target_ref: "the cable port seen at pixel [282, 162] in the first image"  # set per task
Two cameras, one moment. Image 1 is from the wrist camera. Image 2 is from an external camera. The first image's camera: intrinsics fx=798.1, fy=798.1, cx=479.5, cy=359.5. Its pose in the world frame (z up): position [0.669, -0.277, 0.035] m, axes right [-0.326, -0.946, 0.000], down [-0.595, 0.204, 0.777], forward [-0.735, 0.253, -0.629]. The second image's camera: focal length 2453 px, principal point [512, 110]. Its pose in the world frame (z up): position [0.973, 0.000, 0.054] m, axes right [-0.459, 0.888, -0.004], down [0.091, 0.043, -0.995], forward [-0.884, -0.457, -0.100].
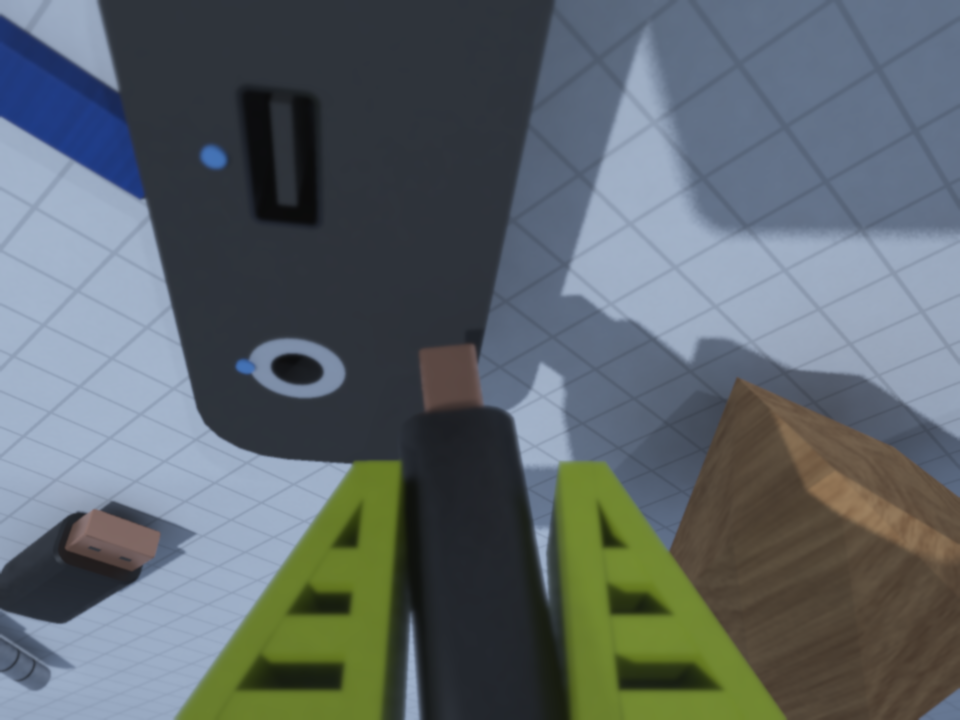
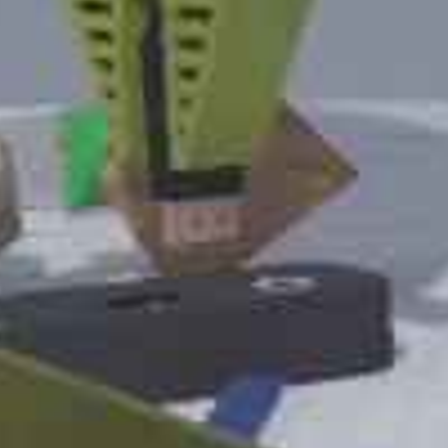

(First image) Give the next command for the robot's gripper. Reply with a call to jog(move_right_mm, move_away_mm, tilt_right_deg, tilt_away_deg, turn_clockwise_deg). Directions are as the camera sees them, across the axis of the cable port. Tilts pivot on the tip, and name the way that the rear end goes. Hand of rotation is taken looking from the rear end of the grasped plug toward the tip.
jog(-17.5, -20.3, -7, 0, 8)
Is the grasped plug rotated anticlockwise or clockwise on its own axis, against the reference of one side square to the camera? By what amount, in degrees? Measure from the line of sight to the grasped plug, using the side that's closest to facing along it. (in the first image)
Clockwise, 3°
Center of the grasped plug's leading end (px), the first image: [448, 384]
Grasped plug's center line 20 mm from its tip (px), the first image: [472, 568]
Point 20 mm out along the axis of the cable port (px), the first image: [237, 343]
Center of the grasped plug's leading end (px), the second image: [202, 242]
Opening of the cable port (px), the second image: [140, 301]
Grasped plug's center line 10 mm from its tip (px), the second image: [198, 187]
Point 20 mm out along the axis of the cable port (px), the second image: [138, 185]
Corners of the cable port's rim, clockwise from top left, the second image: [97, 303], [168, 294], [183, 299], [112, 307]
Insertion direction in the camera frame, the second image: [0.00, 0.99, 0.10]
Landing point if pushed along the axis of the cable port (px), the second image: [202, 275]
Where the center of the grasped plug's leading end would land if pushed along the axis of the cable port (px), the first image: [450, 339]
